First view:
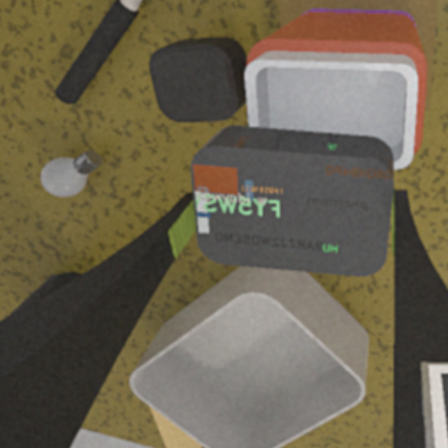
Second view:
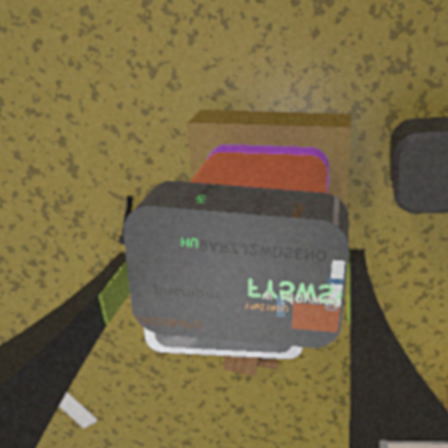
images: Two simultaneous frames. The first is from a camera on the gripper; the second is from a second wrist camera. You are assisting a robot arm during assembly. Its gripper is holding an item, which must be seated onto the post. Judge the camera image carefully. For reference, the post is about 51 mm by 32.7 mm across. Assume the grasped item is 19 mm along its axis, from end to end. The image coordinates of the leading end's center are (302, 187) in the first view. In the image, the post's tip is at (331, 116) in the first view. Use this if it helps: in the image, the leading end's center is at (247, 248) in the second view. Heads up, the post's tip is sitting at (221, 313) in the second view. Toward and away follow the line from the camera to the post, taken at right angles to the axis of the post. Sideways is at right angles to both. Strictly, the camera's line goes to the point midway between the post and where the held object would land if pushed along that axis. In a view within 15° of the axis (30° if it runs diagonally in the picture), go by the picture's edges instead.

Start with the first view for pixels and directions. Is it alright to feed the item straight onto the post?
Not yet. Roll the item 3° counterclockwise, as seen from its tail end. Shift the item 2.56 cm toward the camera. Then slide it straight on.
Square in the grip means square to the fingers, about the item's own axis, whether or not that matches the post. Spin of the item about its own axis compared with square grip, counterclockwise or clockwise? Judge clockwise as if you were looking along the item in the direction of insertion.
Clockwise
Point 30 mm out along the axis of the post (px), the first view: (316, 152)
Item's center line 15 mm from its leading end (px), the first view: (293, 209)
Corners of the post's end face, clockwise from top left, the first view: (243, 59), (419, 64), (412, 169), (252, 163)
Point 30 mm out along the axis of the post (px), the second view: (197, 377)
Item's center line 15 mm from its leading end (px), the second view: (238, 274)
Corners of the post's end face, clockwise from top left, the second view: (134, 264), (302, 271), (302, 359), (147, 351)
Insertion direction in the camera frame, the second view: [0.07, -0.45, 0.89]
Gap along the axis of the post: 0.08 cm
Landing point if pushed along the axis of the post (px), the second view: (248, 247)
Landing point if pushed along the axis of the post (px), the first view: (302, 186)
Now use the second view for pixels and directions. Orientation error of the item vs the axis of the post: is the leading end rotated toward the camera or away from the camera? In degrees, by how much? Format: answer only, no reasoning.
0°
